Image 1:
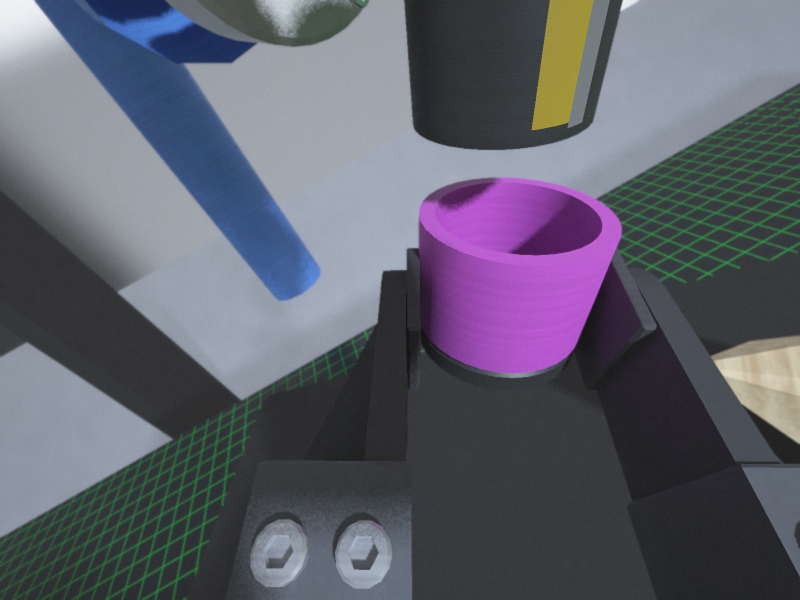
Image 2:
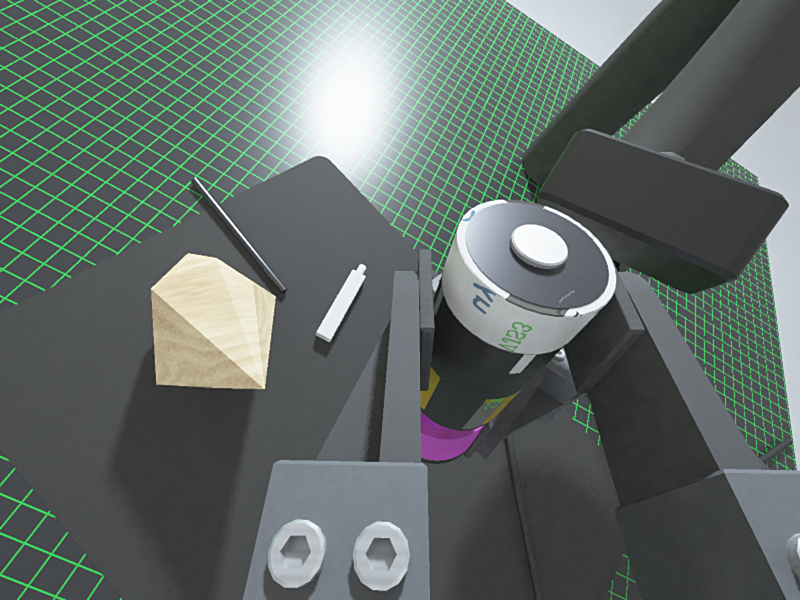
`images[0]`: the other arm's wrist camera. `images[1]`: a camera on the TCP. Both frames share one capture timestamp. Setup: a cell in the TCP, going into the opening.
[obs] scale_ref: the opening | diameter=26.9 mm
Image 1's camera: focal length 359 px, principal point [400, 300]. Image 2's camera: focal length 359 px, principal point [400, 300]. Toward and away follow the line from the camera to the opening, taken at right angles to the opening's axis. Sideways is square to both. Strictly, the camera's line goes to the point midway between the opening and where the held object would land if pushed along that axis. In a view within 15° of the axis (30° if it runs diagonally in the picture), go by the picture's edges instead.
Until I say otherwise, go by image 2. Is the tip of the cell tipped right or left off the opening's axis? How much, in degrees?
left, 5°
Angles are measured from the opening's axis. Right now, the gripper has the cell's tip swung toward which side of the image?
Left
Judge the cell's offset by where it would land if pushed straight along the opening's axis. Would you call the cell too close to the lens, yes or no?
Yes
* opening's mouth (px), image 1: [514, 212]
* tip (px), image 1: [498, 119]
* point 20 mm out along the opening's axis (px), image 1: [541, 72]
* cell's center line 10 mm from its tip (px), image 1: [505, 38]
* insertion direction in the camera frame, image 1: [0.02, 0.77, 0.63]
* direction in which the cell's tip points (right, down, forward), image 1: [0.10, 0.73, 0.67]
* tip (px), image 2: [455, 382]
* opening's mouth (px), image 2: [443, 385]
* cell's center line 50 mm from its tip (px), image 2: [536, 249]
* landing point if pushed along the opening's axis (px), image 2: [447, 402]
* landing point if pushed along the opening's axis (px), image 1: [486, 204]
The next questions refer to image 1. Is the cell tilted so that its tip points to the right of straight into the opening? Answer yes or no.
yes
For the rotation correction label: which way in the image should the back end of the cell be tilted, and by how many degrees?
Right, 3°
